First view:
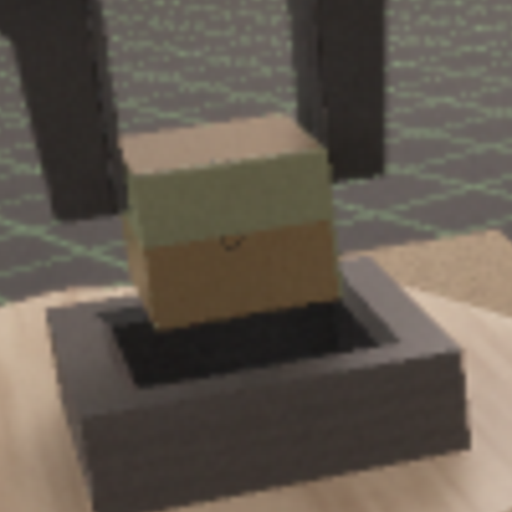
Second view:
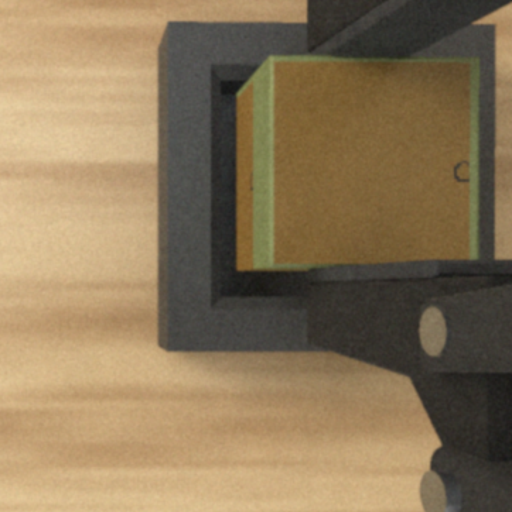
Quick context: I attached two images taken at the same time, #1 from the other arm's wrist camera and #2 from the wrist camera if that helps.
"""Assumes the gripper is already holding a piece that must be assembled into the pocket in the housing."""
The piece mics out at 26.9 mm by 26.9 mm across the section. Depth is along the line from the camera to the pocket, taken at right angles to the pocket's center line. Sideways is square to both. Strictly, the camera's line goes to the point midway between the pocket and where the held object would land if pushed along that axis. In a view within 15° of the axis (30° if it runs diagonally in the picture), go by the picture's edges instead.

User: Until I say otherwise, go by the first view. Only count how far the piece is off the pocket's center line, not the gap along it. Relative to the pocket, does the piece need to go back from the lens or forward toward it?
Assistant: Forward toward the lens, 2.8 mm.
